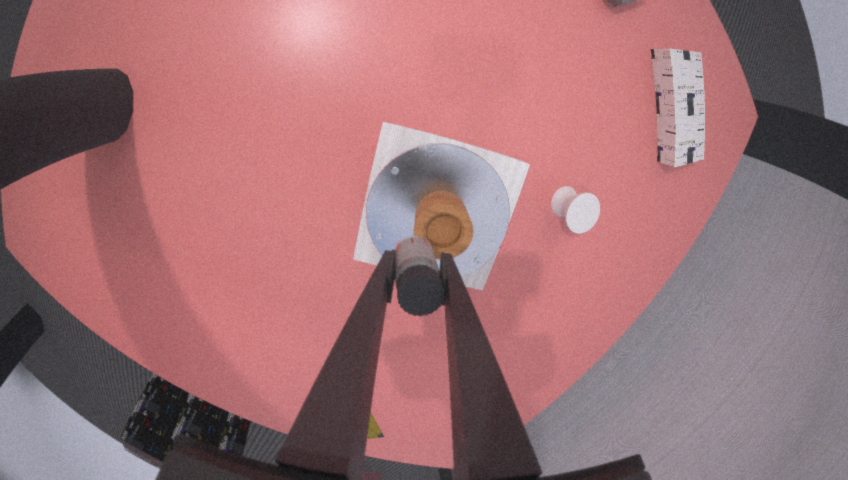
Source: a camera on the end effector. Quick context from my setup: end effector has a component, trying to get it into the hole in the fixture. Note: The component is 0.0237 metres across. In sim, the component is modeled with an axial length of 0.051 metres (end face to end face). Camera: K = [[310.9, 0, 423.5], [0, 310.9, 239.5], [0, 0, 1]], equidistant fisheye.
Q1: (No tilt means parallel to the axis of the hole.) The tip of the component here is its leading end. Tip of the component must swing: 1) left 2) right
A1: 2
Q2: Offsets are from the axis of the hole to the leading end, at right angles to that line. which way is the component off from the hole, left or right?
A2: left
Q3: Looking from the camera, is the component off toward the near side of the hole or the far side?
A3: Far side
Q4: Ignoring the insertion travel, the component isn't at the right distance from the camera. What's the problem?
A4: It's too far from the camera.
